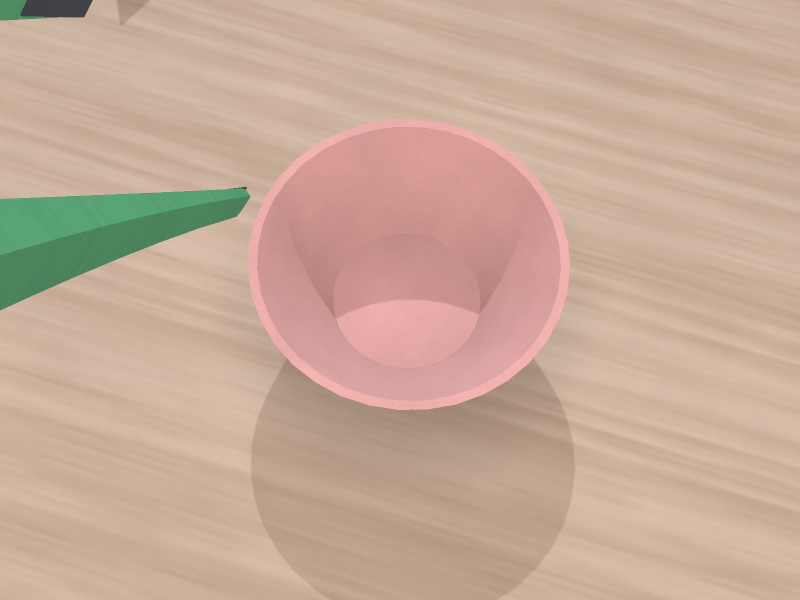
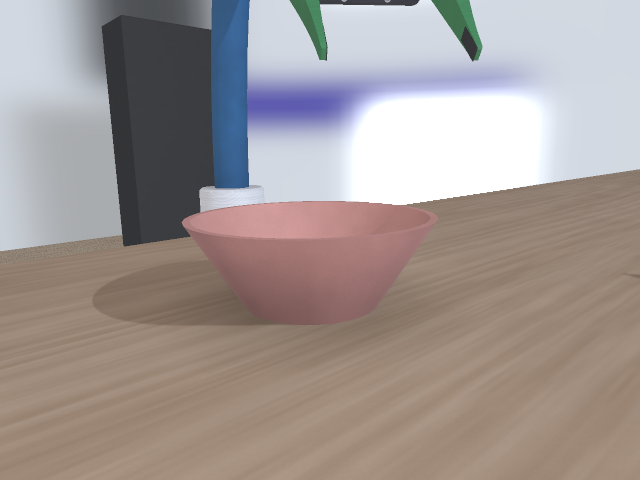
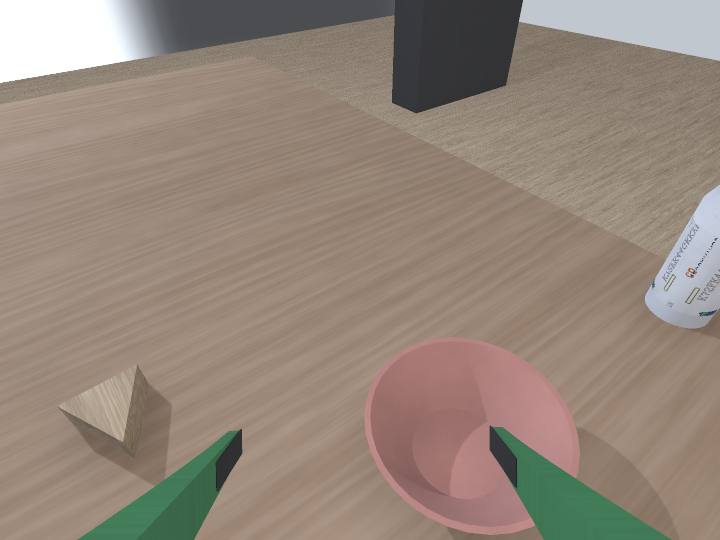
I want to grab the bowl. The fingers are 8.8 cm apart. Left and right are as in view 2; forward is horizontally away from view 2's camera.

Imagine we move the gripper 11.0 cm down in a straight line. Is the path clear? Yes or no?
No
